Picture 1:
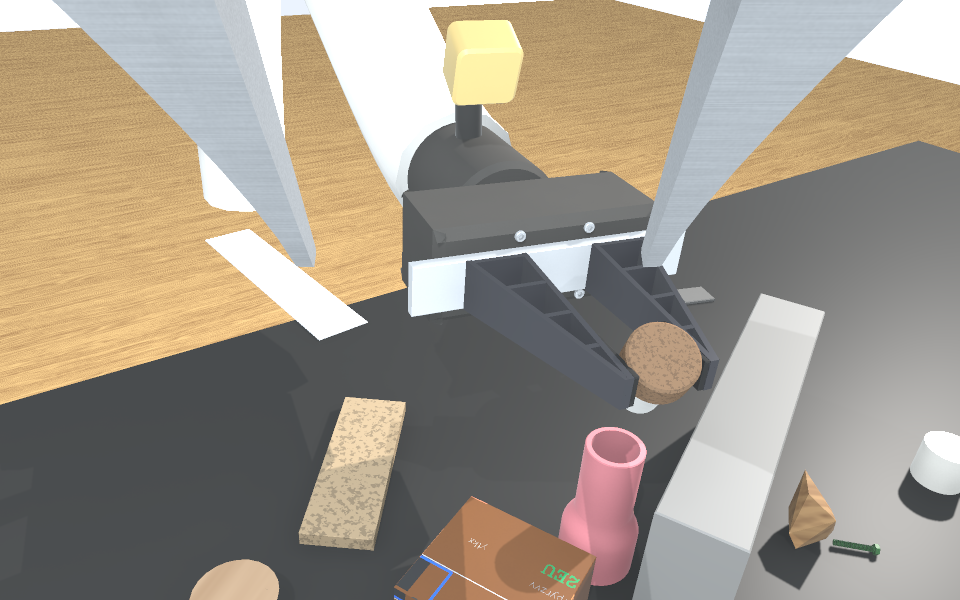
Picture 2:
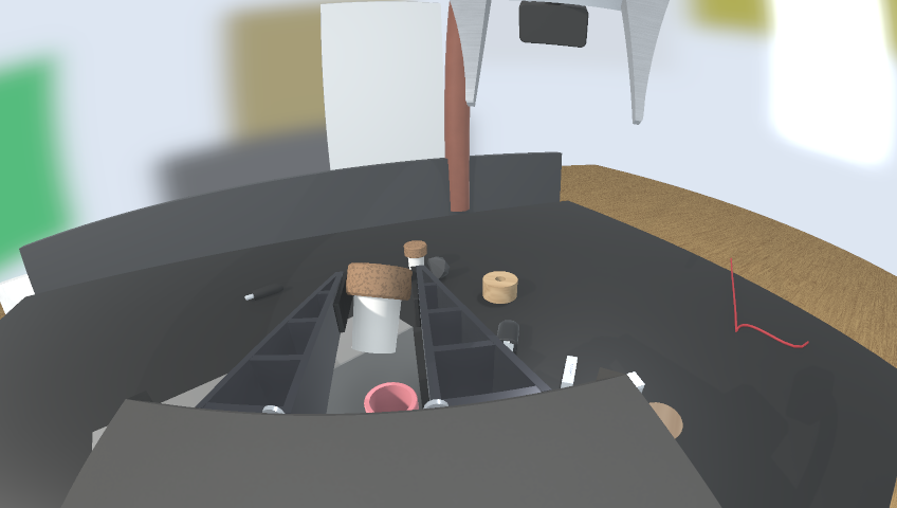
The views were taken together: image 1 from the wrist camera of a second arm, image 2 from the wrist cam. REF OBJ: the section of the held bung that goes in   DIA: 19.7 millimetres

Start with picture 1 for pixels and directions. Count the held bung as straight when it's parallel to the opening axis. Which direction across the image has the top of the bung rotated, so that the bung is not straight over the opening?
Right
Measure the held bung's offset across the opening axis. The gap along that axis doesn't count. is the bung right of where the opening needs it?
yes
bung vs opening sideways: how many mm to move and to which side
4 mm, left
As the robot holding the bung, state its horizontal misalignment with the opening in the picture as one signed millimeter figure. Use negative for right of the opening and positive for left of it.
-4 mm
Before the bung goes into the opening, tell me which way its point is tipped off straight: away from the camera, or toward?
Away
